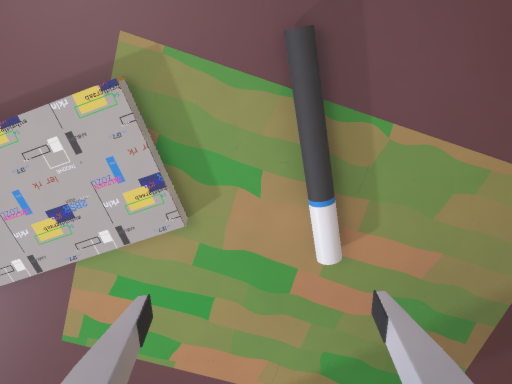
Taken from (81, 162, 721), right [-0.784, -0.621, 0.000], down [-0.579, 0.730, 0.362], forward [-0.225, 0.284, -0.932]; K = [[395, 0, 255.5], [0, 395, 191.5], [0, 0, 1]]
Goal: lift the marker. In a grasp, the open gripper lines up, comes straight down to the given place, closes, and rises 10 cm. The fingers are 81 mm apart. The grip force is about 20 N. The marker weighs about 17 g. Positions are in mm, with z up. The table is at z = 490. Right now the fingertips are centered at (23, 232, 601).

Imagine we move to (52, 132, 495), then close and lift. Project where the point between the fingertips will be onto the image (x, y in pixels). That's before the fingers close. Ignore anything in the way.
(335, 27)

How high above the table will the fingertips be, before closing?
5 mm

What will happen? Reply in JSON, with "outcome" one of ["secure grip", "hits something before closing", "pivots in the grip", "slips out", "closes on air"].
{"outcome": "secure grip"}

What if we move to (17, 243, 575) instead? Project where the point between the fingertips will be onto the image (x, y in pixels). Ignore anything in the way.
(257, 290)

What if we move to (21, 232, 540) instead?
(263, 231)

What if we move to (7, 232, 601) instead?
(296, 326)

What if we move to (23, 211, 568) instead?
(290, 224)
